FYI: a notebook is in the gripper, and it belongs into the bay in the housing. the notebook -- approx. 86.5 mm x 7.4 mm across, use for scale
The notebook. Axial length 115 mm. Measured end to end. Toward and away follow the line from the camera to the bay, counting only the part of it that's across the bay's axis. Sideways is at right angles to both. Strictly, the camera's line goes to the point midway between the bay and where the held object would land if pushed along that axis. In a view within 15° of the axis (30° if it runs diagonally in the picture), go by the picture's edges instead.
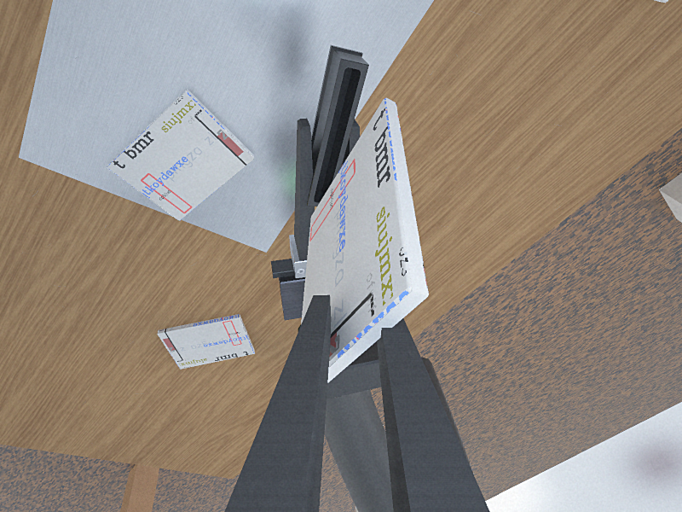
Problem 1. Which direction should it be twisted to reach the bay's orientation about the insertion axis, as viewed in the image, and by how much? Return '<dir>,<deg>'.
counterclockwise,12

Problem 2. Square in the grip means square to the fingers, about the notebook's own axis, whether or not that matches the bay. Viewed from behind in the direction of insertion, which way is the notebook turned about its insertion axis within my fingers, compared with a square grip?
Clockwise

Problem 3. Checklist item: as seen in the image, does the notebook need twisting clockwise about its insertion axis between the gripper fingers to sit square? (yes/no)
No

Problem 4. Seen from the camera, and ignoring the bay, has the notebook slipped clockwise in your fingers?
Yes

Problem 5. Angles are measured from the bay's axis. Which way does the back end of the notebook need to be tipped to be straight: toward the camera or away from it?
The back end needs to be tipped toward the camera.

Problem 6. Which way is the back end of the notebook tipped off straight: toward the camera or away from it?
The back end is tipped away from the camera.

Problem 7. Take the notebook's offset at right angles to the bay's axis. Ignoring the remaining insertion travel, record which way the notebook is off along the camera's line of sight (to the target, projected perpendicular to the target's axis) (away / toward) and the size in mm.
Toward, 2.9 mm

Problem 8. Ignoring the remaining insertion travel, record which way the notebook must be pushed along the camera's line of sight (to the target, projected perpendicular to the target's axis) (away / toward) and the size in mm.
Away, 2.9 mm

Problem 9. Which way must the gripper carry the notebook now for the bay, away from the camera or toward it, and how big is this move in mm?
Away from the camera, 2.9 mm.

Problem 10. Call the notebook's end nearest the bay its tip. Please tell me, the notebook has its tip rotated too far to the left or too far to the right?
Too far to the right.
